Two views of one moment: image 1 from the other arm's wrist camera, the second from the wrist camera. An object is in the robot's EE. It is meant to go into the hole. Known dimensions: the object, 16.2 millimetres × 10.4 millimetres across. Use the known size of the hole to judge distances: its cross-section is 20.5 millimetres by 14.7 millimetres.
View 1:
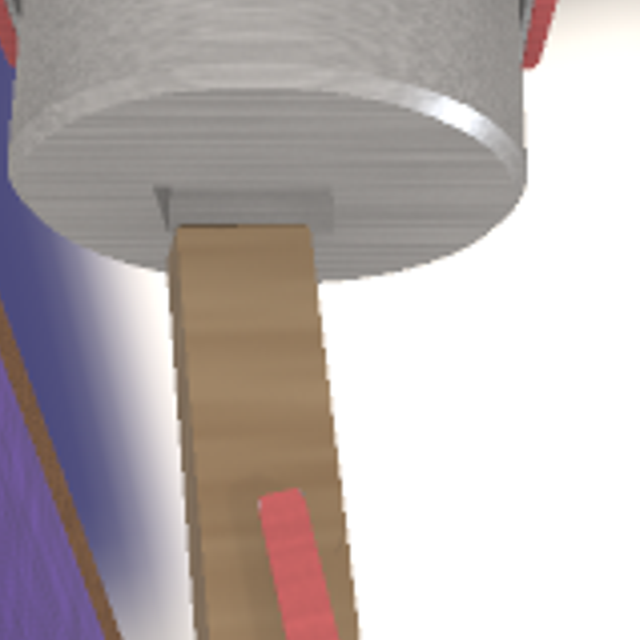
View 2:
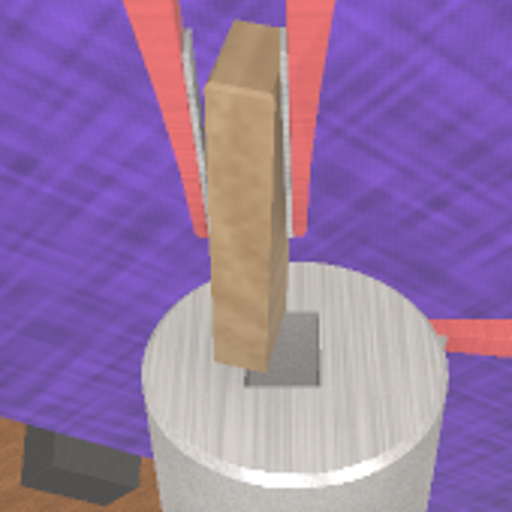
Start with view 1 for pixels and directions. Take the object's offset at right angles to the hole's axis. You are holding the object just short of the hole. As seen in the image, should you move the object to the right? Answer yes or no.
Yes
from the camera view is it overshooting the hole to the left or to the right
to the left
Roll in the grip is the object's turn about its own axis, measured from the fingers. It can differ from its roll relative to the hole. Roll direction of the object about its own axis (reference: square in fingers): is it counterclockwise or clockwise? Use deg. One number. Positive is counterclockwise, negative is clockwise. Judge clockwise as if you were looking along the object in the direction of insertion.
-13
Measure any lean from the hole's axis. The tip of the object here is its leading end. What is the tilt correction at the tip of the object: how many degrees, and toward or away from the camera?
3° toward the camera
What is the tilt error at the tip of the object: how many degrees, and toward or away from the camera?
3° away from the camera
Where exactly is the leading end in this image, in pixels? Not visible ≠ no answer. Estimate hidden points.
(236, 239)
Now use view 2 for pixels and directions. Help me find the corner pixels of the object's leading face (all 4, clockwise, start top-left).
(238, 304), (281, 313), (263, 371), (218, 361)
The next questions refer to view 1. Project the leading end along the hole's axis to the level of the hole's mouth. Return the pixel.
(236, 230)
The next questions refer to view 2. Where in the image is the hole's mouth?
(282, 347)
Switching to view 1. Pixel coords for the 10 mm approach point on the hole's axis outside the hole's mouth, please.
(244, 288)
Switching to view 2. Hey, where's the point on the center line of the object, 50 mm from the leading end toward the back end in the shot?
(252, 146)
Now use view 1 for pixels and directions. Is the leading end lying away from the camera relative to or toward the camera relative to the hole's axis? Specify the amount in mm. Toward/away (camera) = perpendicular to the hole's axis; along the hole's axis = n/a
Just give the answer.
away, 6 mm
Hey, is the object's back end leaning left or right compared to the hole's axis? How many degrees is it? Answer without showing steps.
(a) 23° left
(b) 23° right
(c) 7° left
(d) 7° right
d
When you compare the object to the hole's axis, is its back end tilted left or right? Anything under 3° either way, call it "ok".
right
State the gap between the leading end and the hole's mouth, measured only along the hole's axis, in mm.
1 mm
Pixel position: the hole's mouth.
(247, 210)
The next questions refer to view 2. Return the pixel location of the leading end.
(250, 337)
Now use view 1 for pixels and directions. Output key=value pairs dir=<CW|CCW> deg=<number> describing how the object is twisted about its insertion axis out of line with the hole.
dir=CW deg=14
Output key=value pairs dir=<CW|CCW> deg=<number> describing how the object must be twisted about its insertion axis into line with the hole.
dir=CCW deg=14
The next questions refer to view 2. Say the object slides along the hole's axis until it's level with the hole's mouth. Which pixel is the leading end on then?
(250, 341)
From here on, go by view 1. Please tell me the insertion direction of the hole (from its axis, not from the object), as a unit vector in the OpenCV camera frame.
[0.00, -0.93, 0.36]
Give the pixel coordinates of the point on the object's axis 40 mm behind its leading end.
(268, 562)
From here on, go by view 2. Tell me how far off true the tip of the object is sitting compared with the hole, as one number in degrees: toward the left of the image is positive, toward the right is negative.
2°
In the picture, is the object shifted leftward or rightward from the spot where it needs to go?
It's shifted leftward.
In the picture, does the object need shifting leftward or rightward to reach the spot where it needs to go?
It needs shifting rightward.
